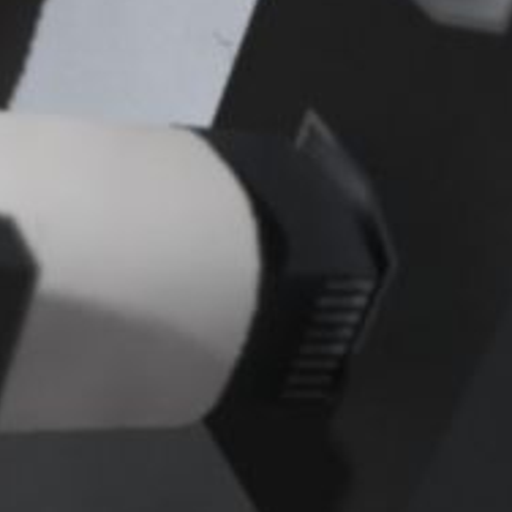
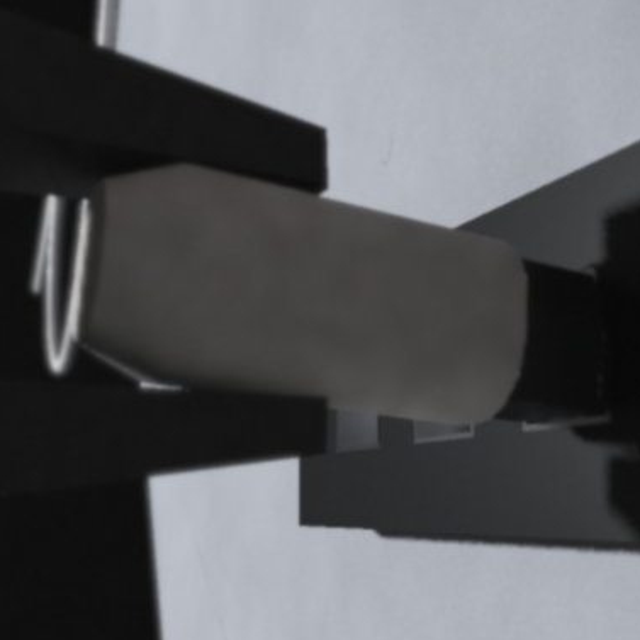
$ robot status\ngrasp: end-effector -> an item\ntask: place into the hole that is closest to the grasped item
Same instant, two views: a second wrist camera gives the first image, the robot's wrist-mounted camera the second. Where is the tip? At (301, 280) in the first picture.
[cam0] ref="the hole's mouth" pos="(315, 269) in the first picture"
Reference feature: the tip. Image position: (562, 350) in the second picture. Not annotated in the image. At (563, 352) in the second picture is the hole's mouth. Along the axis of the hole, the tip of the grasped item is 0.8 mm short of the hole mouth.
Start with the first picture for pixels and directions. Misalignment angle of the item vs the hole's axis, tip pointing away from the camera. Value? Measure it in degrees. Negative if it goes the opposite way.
4
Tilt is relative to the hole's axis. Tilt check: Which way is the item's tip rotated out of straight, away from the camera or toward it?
The tip is rotated 4° away from the camera.
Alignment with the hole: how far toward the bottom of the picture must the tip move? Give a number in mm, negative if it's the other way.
-1
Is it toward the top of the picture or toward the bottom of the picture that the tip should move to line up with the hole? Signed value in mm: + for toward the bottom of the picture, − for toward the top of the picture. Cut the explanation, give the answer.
-1
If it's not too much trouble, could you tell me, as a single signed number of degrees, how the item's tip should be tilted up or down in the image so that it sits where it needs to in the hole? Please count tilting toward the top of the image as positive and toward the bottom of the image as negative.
-3°
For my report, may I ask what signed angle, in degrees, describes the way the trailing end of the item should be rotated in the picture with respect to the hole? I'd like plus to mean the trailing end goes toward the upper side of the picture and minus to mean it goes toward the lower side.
+3°
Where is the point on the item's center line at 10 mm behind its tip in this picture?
(178, 276)
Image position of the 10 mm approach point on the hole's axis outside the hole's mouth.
(188, 257)
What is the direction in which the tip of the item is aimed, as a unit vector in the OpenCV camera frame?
[0.81, -0.04, 0.58]
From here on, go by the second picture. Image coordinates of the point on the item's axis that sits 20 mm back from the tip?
(389, 318)
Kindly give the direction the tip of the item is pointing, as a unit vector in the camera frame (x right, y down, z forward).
[0.85, 0.10, 0.52]
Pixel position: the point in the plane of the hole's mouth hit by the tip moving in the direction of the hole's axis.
(568, 351)
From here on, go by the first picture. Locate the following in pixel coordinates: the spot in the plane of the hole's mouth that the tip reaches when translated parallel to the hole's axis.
(310, 281)
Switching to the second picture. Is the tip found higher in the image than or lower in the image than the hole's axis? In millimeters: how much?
0 mm
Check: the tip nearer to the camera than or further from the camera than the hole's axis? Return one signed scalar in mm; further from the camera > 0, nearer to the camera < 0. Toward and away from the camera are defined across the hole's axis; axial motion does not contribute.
-1
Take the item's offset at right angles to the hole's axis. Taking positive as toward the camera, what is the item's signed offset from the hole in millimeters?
+1 mm
